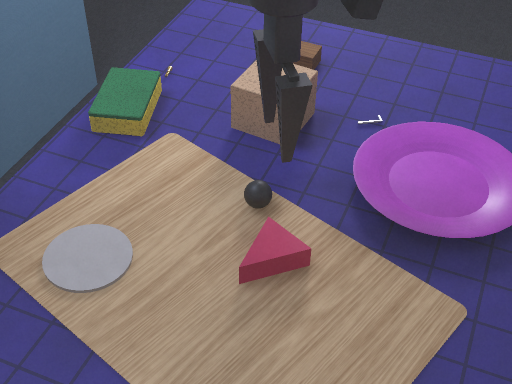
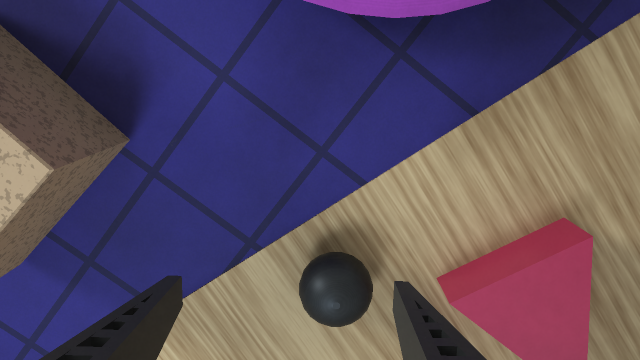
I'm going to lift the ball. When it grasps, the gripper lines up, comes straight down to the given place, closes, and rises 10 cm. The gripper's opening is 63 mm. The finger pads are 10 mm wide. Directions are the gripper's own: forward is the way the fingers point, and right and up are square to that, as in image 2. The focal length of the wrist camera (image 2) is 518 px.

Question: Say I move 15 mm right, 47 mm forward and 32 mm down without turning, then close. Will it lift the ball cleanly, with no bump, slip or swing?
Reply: No

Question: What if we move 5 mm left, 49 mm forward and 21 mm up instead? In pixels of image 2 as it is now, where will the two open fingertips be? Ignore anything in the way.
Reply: [202, 184] and [367, 188]
